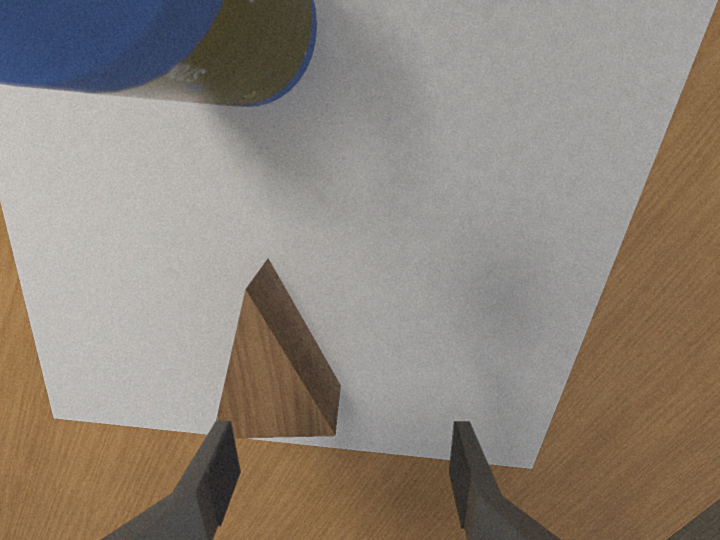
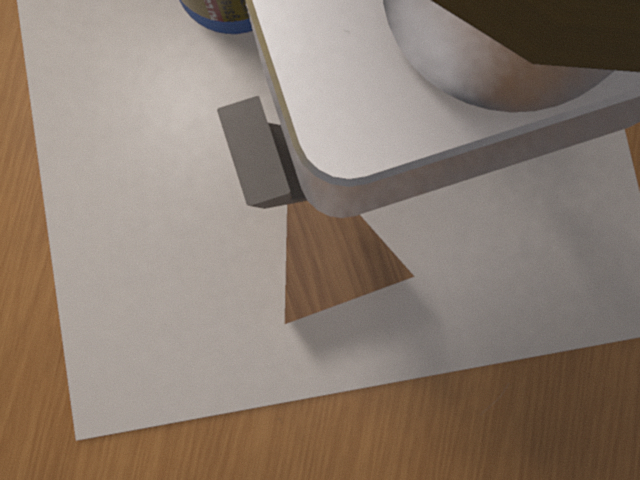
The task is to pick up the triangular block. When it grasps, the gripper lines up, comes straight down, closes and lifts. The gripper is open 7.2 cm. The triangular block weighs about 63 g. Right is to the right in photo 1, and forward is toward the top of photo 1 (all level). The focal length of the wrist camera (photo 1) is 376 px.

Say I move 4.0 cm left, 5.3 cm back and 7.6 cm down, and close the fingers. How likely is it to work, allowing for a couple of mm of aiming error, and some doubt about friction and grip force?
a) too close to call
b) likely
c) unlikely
b

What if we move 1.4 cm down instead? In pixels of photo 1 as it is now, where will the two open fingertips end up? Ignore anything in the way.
[248, 417] and [443, 417]

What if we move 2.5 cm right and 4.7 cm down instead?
[326, 364] and [487, 363]

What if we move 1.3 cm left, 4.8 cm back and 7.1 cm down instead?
[264, 408] and [393, 408]

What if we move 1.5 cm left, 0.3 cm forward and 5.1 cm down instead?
[239, 351] and [396, 351]
